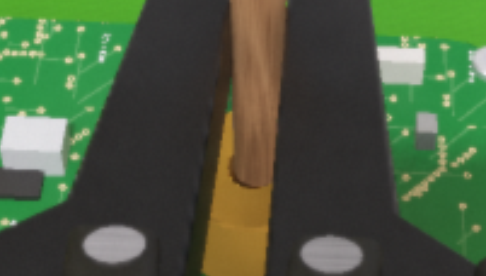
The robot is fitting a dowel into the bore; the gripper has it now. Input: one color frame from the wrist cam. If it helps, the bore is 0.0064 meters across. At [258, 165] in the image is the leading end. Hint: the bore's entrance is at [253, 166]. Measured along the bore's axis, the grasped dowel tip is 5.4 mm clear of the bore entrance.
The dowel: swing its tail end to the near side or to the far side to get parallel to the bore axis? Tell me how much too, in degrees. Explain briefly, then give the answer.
Leading end at [258, 165]
20 mm back along its center line: [258, 60]
If it were straight, that would be at [258, 60]
The difference has a component of 0.3 px to the far side
At about 7.05 px/mm, that's 0.3 / 7.05 = 0.0 mm
Its tail end leans asin(0.0 / 20) = 0° that way
Answer: 0°

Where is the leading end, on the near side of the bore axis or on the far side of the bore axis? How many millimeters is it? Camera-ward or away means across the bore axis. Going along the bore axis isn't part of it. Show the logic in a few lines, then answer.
Leading end at [258, 165], bore at [253, 166]
Gap along the axis ≈ 5.4 mm
Pushed straight in, it lands at [258, 191]
Its miss has a component of 24.8 px to the near side
Scale that way ≈ 6.72 px/mm
Offset = 24.8 / 6.72 = 3.7 mm
Answer: Near side, 3.7 mm

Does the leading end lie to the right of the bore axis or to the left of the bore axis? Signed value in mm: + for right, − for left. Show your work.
Leading end at [258, 165], bore at [253, 166]
Gap along the axis ≈ 5.4 mm
Pushed straight in, it lands at [258, 191]
Its miss has a component of 5.0 px right
Scale that way ≈ 8.06 px/mm
Offset = 5.0 / 8.06 = 0.6 mm
Answer: 0.6

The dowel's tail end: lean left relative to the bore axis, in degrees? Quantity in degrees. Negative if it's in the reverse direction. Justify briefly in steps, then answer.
Leading end at [258, 165]
20 mm back along its center line: [258, 60]
If it were straight, that would be at [258, 60]
The difference has a component of 0.4 px left
At about 9.05 px/mm, that's 0.4 / 9.05 = 0.0 mm
Its tail end leans asin(0.0 / 20) = 0° that way
Answer: 0
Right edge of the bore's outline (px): [278, 166]
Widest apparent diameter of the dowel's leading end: 50 px
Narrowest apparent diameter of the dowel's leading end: 41 px
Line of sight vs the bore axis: 35°
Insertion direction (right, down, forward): [-0.04, 0.68, 0.73]
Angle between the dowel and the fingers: 67°
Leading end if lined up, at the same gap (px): [253, 140]
